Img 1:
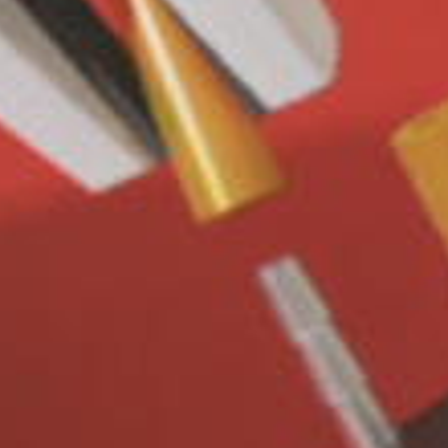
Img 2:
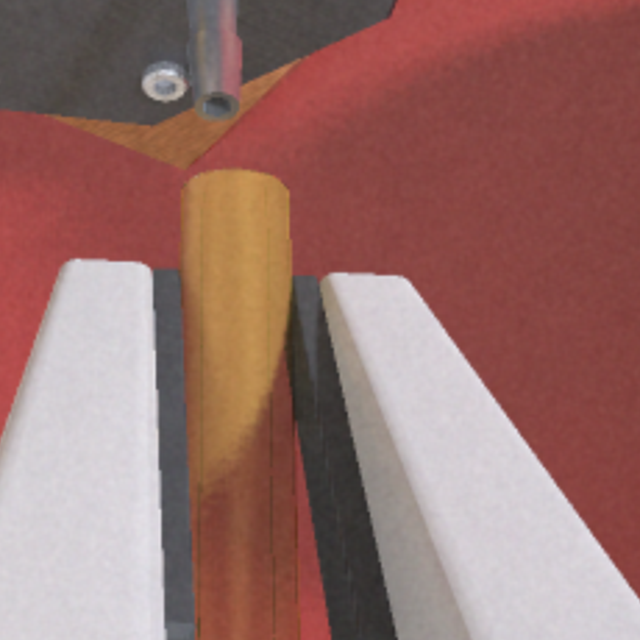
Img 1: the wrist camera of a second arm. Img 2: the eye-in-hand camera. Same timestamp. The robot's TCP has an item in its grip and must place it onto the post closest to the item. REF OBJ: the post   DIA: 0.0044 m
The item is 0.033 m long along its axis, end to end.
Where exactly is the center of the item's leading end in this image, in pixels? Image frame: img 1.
(243, 207)

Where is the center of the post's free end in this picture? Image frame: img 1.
(273, 265)

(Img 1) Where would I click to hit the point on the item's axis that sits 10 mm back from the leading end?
(198, 100)

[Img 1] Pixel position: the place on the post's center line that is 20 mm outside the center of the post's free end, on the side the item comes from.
(156, 54)

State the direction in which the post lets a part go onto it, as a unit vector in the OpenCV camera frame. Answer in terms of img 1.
[0.46, 0.86, 0.21]

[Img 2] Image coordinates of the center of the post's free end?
(217, 106)

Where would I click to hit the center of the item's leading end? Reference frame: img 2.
(234, 189)

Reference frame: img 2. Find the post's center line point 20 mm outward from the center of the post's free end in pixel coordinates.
(228, 345)

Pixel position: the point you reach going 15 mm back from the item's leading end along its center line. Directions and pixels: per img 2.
(235, 395)

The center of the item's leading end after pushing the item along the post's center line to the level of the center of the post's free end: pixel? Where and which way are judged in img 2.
(231, 136)

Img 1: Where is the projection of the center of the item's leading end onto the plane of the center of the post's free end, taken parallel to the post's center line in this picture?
(271, 258)

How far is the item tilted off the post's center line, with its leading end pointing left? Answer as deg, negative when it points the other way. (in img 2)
-3

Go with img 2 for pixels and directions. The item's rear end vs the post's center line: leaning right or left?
left

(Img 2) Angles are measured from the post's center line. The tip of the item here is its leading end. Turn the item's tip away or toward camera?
away

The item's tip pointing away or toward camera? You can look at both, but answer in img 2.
toward

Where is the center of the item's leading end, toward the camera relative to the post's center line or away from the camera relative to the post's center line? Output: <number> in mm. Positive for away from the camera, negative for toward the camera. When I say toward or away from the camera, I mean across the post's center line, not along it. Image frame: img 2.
3.5

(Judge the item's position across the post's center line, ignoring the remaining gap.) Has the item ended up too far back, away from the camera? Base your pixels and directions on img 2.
Yes

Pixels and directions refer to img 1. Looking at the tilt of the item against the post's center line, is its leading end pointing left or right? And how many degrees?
7 degrees left

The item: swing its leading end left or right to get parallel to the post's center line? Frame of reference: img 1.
right
